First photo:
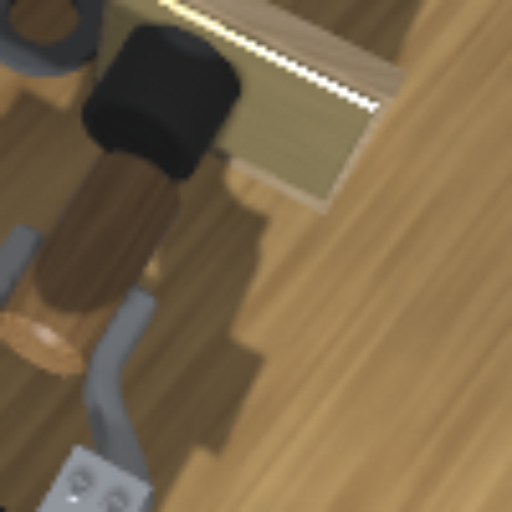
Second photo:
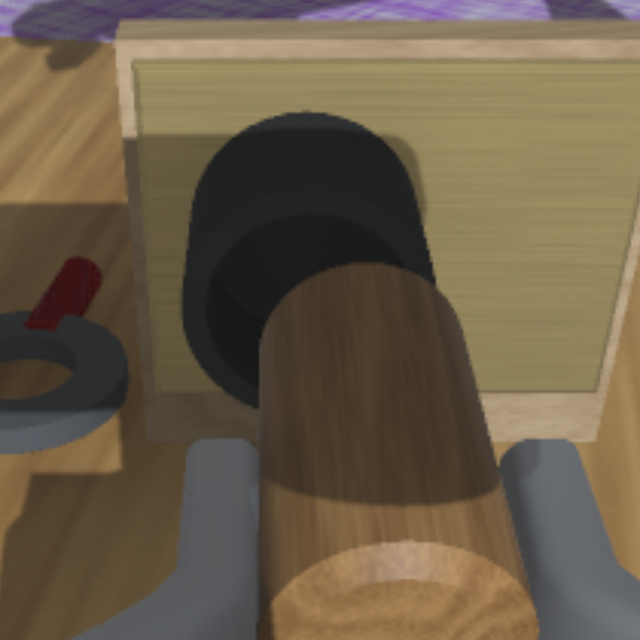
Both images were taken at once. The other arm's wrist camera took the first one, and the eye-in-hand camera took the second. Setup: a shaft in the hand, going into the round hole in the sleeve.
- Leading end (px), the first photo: (141, 178)
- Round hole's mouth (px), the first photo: (137, 141)
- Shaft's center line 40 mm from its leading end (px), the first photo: (55, 319)
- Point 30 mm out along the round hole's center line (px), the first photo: (73, 243)
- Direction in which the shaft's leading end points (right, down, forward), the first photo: [0.50, -0.80, 0.34]
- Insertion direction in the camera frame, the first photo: [0.50, -0.80, 0.34]
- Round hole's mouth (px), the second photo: (309, 312)
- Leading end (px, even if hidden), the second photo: (360, 347)
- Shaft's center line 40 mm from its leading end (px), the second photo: (390, 592)
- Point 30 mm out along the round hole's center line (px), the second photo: (318, 465)
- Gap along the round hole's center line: 8 mm
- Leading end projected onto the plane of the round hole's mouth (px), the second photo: (355, 312)
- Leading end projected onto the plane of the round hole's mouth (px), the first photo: (157, 152)
